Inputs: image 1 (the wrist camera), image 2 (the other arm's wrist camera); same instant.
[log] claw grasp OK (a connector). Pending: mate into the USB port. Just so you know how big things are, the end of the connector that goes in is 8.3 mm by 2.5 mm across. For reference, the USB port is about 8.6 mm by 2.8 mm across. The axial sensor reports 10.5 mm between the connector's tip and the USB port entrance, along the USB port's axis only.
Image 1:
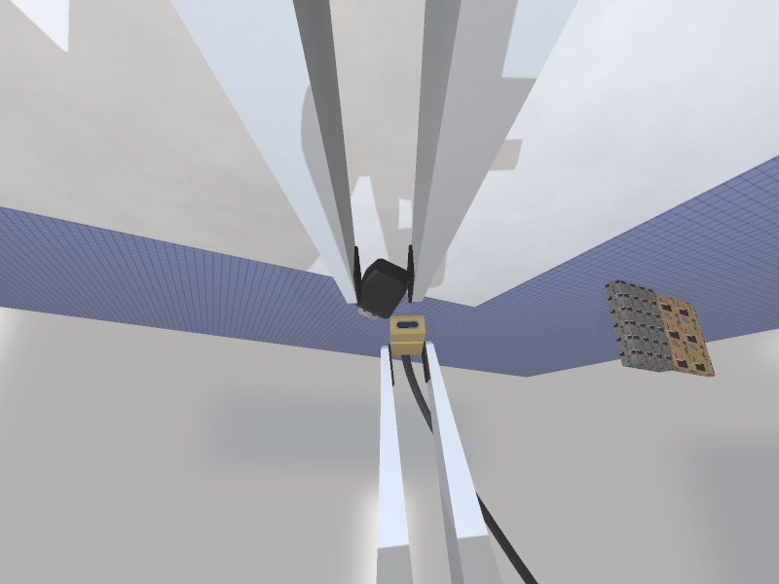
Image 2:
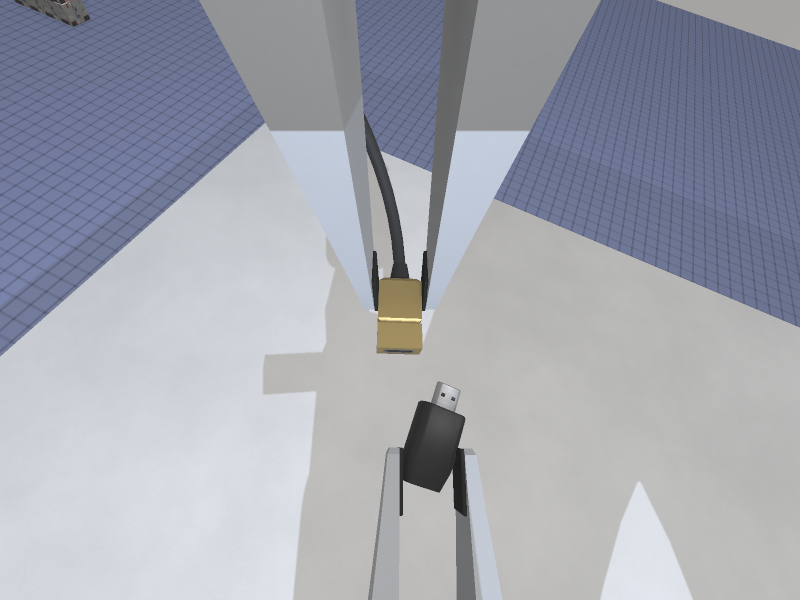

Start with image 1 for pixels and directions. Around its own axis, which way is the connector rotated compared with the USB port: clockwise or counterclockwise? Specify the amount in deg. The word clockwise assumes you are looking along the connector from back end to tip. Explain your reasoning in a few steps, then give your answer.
Across its tip, its midline runs from (358, 310) to (377, 319)
Matched to the USB port, that would run from (357, 313) to (378, 316)
So it's rolled about 21° clockwise
Answer: 21° clockwise
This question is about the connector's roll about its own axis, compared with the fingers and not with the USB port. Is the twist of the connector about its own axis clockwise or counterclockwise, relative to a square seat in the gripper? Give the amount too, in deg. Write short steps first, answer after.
Across its tip, its midline runs from (358, 310) to (377, 319)
Square in the fingers, that would run from (357, 313) to (378, 316)
So it's rolled about 20° clockwise
Answer: 20° clockwise
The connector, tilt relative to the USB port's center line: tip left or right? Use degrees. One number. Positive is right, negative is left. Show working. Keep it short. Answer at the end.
Tip at (367, 314)
20 mm back along its center line: (383, 285)
If it were straight, that would be at (364, 286)
The difference has a component of 18.8 px right
At about 3.01 px/mm, that's 18.8 / 3.01 = 6.2 mm
Its back end leans asin(6.2 / 20) = 18° that way, so its tip points left
Answer: -18
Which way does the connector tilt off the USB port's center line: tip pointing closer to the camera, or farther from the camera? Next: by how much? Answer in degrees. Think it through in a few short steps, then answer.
Tip at (367, 314)
20 mm back along its center line: (383, 285)
If it were straight, that would be at (364, 286)
The difference has a component of 2.3 px farther from the camera
At about 2.54 px/mm, that's 2.3 / 2.54 = 0.9 mm
Its back end leans asin(0.9 / 20) = 3° that way, so its tip points closer to the camera
Answer: 3° closer
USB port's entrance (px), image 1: (407, 324)
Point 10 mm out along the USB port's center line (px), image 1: (408, 312)
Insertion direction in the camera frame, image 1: [0.00, 0.52, 0.85]
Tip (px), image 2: (449, 386)
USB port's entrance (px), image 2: (398, 351)
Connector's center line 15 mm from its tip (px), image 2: (434, 435)
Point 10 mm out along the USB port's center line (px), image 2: (398, 383)
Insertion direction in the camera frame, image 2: [0.01, -0.93, 0.36]
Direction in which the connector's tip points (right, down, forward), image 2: [0.33, -0.89, 0.33]
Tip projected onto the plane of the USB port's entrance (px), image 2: (448, 352)
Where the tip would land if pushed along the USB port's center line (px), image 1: (369, 327)
